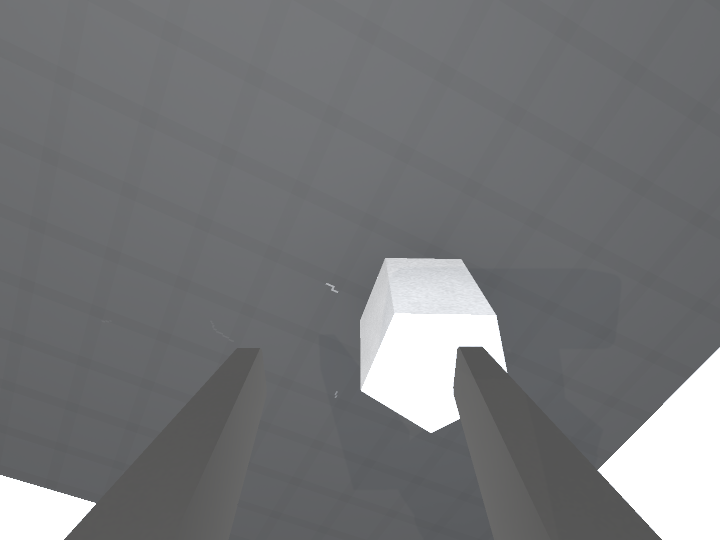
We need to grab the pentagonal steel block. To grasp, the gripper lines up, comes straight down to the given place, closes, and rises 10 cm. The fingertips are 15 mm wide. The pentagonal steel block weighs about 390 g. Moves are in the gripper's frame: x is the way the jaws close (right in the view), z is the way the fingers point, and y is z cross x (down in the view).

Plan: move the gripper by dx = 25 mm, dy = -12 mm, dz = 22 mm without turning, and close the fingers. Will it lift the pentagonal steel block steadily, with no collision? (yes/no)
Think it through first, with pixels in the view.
Open fingertips: (360, 290) and (525, 289)
Their height above the table: 26 mm
Way in: clear.
The fingers overlap it by 14 mm from their tips.
Width at the pads: 31 mm
Once gripped, the pads press on it about 20° from head-on.
Weight: about 390 g
Center of mass: (427, 333), 17 mm horizontally from the middle of where it's gripped
The pads can hold that.
Answer: yes
